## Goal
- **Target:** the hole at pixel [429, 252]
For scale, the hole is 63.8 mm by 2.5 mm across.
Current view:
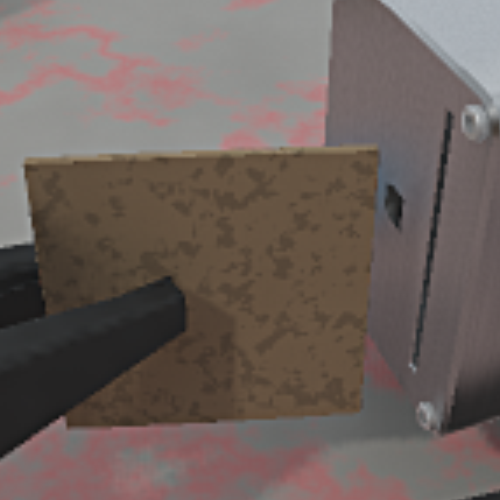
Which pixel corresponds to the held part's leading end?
(368, 291)

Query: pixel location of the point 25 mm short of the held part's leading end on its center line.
(239, 297)

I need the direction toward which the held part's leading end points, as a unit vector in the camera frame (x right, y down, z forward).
[0.98, -0.04, 0.19]

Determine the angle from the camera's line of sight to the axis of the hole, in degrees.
65

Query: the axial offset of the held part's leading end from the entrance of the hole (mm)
12.4

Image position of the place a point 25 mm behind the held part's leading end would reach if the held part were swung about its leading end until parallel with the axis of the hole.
(246, 321)

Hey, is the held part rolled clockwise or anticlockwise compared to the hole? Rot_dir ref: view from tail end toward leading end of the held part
Anticlockwise

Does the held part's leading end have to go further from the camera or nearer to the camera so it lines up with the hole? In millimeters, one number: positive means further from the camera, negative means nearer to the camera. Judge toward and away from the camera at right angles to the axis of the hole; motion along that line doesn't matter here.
-4.6

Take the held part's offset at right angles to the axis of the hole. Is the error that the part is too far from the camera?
Yes

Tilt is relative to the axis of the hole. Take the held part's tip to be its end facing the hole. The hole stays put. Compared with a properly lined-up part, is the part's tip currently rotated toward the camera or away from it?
The tip is rotated 11° toward the camera.

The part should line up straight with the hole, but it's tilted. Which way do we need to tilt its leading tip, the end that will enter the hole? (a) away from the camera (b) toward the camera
a

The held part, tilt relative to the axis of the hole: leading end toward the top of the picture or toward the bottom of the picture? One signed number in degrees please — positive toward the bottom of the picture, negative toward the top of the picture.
11

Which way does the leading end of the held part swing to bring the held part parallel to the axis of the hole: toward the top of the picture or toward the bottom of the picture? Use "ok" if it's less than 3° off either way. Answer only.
Up

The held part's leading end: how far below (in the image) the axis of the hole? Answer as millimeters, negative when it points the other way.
4.6

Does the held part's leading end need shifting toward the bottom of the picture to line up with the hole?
No

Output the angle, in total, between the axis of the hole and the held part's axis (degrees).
15
